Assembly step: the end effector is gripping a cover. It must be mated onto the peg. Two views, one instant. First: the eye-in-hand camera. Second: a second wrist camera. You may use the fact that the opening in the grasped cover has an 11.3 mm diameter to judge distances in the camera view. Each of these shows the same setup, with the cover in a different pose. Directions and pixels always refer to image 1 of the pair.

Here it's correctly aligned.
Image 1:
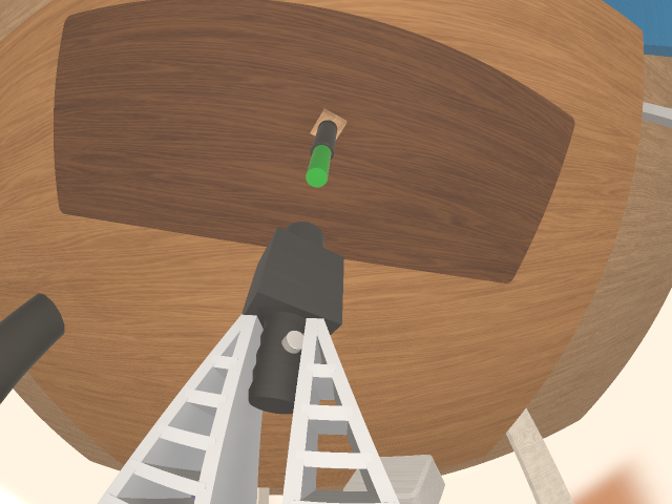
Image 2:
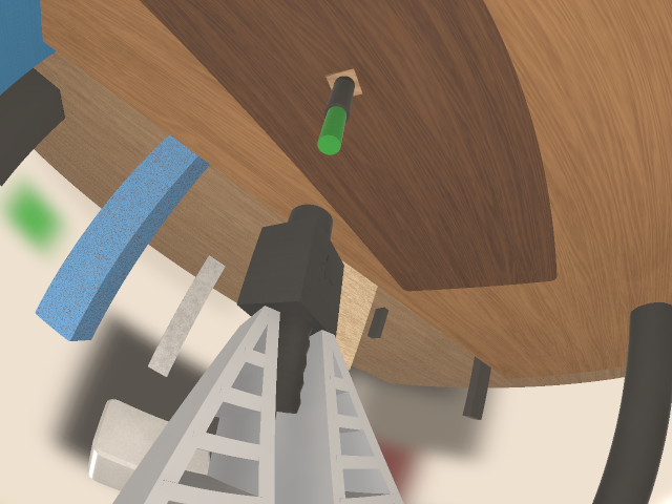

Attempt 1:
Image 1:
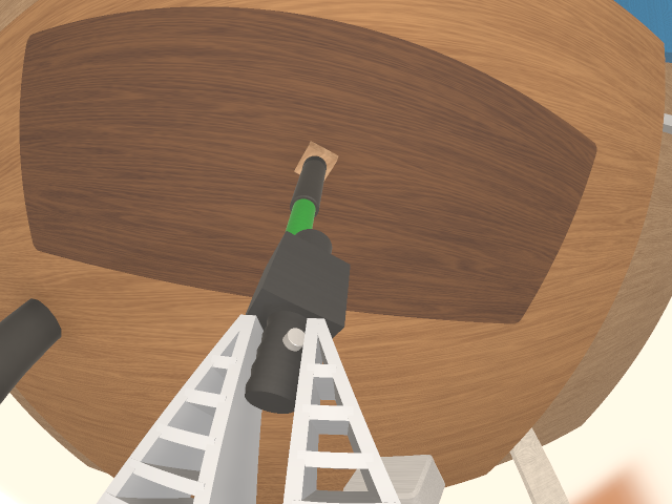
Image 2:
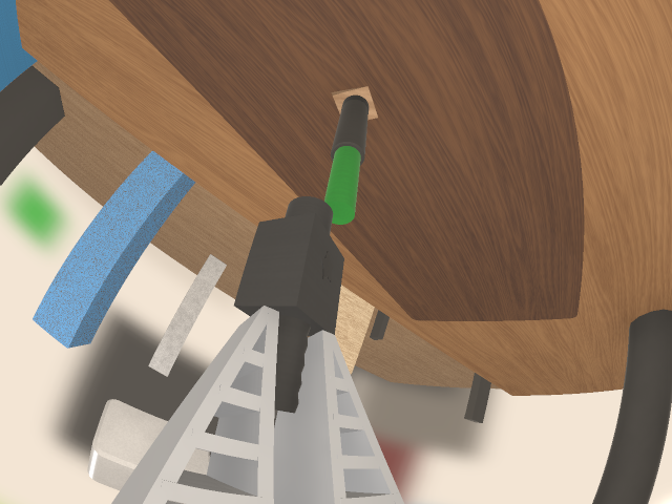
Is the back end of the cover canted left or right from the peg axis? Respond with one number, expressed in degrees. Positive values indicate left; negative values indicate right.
4
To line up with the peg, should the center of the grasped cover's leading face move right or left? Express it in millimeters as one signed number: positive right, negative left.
-6
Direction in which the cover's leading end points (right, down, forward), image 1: [0.09, -0.59, 0.80]
